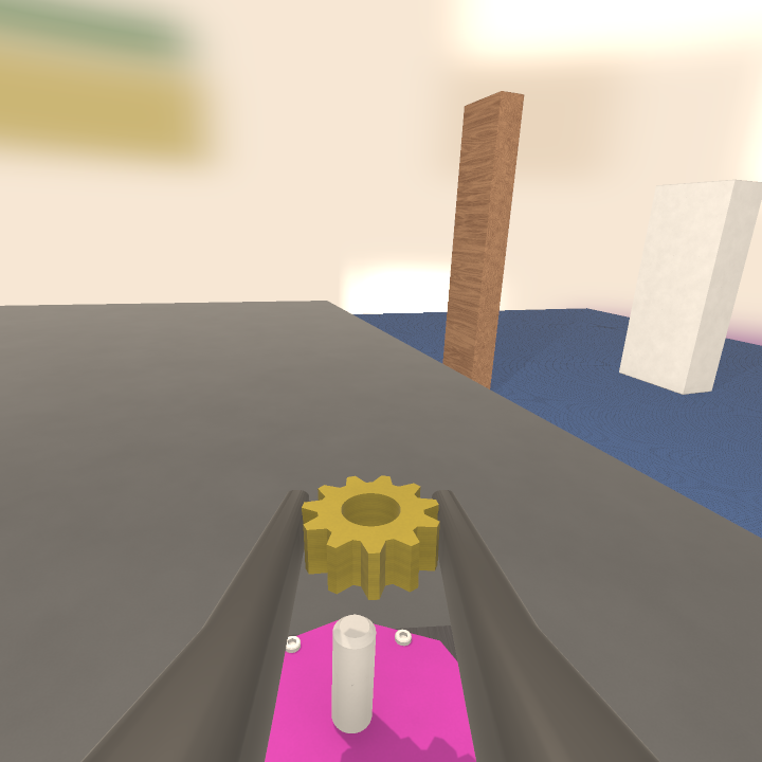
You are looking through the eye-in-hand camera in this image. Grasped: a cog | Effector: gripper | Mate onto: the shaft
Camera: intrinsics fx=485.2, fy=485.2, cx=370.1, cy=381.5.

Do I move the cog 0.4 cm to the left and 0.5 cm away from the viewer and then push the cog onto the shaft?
No. Swing the cog's top 2.1 degrees to the right, pivoting on its lower end. Then make that move, and slide it straight on.
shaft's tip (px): [354, 625]
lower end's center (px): [370, 550]
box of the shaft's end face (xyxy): [339, 614, 369, 637]
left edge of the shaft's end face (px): [339, 625]
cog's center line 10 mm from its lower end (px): [370, 518]
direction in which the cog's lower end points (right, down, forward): [0.00, 0.95, 0.30]
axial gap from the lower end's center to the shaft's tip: 3.1 cm
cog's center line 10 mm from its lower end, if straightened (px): [372, 518]
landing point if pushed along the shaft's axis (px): [367, 640]
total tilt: 2.1 degrees
